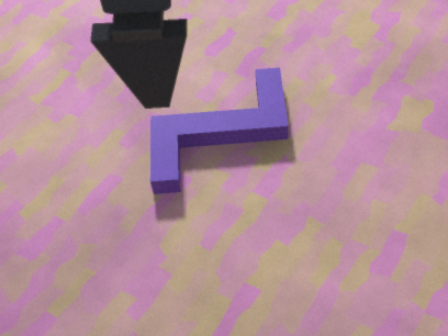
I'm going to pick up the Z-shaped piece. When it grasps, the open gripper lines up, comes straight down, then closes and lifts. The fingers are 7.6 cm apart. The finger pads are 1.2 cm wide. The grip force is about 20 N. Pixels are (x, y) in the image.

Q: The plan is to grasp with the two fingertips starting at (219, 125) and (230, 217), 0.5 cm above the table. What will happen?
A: A finger hits the Z-shaped piece on the way in.
